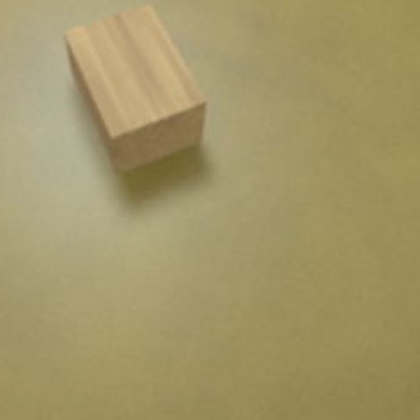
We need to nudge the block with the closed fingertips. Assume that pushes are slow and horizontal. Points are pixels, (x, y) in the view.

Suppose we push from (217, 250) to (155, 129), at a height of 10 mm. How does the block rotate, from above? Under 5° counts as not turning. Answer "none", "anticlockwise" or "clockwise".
none
